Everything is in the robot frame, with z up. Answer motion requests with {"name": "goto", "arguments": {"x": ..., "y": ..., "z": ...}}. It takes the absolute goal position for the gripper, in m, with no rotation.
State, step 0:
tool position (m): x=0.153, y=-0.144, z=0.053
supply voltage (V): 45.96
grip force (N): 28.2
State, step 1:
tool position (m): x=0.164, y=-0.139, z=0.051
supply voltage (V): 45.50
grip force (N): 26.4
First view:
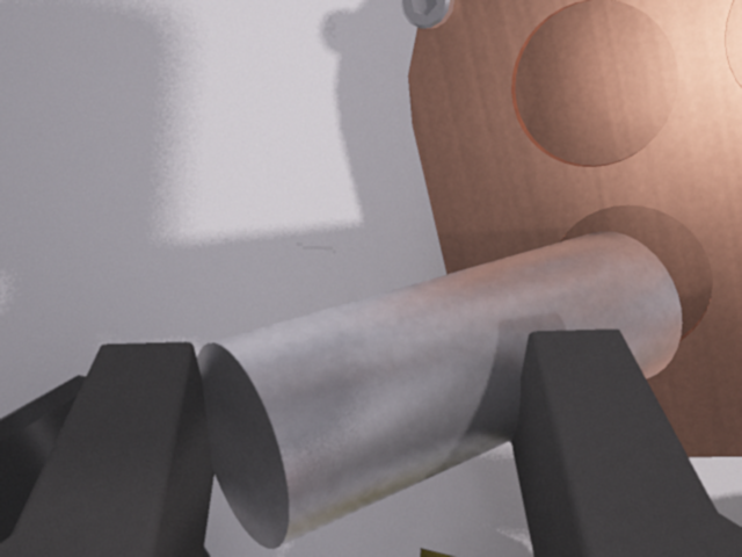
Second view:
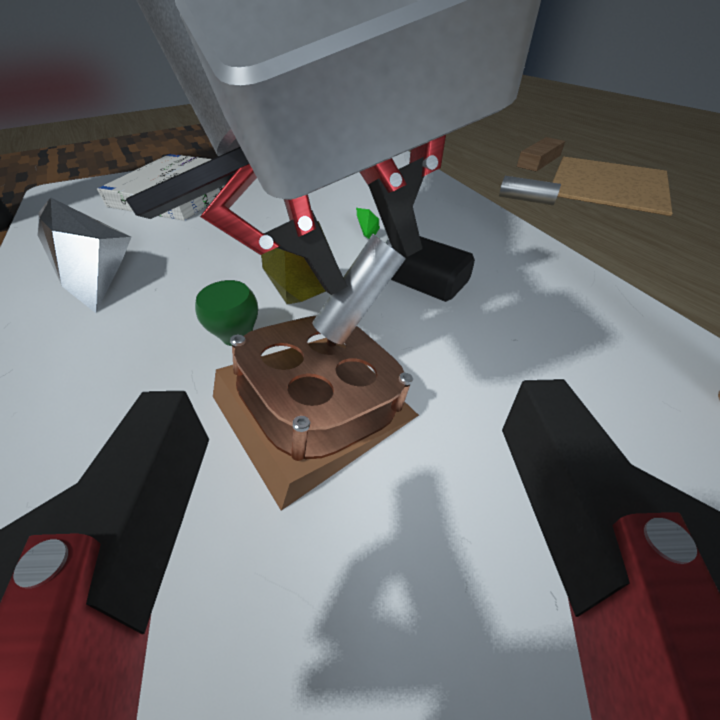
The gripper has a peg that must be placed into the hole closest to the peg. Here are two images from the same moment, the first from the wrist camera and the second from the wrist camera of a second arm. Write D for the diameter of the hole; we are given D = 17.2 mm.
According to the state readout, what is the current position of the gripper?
x=0.164, y=-0.139, z=0.051

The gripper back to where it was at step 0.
{"name": "goto", "arguments": {"x": 0.153, "y": -0.144, "z": 0.053}}
